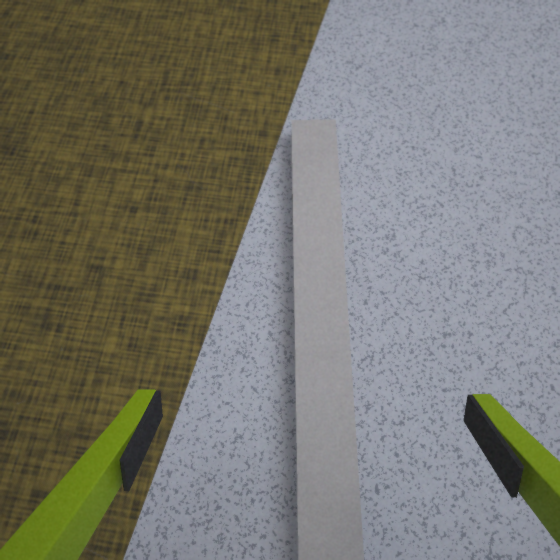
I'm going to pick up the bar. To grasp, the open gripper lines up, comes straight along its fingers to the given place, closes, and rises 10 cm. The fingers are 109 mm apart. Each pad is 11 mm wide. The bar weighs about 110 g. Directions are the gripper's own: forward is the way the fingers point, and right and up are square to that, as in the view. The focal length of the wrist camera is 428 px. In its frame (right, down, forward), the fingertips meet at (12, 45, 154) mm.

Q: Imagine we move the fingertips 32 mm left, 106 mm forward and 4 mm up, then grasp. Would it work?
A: No.
